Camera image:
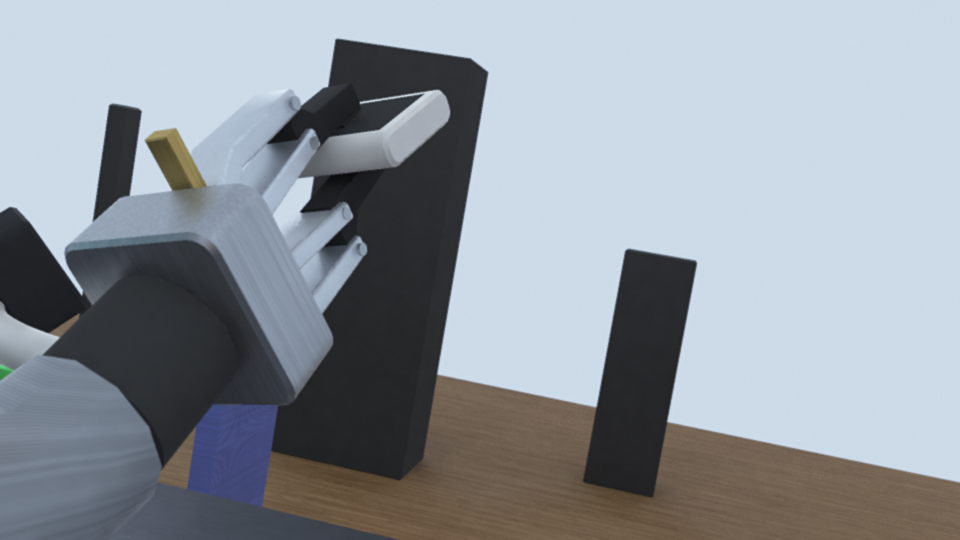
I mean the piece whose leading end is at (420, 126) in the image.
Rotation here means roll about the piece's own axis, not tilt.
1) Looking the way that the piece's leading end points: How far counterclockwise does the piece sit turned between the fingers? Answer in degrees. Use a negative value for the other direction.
7.6
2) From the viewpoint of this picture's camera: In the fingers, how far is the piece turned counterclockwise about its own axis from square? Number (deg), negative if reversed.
-7.6
